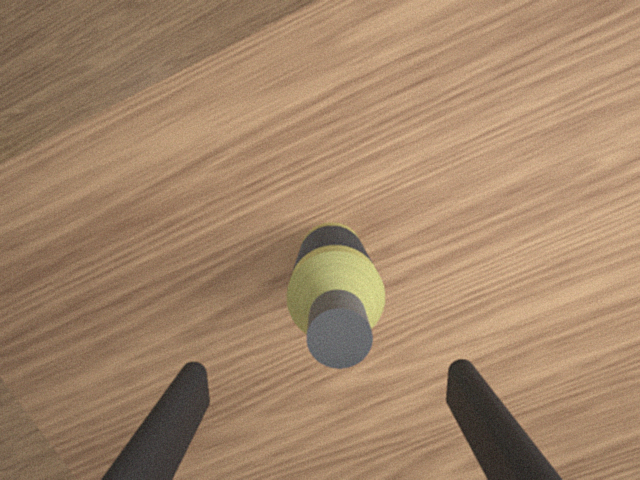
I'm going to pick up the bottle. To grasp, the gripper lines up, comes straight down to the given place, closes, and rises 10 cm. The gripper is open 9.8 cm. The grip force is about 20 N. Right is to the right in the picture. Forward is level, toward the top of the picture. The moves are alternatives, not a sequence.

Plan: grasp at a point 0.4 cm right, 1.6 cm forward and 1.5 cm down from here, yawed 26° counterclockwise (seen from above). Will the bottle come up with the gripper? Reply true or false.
true

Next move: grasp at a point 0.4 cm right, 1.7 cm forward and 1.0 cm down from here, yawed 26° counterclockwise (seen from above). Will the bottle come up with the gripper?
Yes

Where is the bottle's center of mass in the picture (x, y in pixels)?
(333, 275)

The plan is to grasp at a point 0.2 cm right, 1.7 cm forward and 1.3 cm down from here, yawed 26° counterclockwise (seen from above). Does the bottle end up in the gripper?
Yes.

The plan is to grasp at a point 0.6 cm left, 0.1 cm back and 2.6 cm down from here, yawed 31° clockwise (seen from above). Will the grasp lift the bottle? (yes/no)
no

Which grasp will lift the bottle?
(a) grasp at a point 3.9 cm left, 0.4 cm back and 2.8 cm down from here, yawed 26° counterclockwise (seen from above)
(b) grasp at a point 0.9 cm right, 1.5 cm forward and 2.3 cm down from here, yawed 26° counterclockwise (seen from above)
(b)
